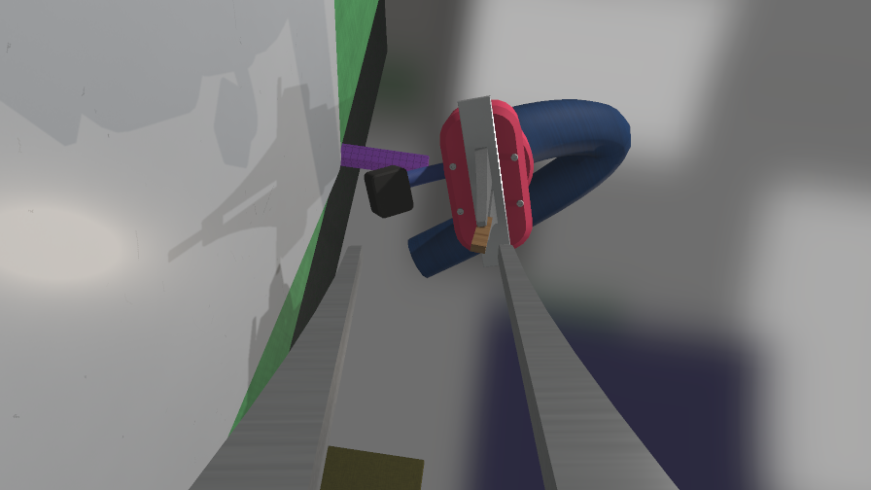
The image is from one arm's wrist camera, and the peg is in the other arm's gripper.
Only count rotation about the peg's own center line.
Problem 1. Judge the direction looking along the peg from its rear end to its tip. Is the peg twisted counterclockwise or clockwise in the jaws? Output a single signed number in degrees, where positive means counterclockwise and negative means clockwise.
17
